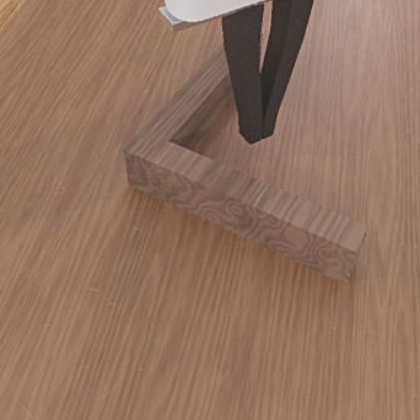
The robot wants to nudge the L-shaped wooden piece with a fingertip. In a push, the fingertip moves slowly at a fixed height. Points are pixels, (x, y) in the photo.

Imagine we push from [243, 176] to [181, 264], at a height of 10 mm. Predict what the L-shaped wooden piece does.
It slides, and turns clockwise by about 20° (seen from above).
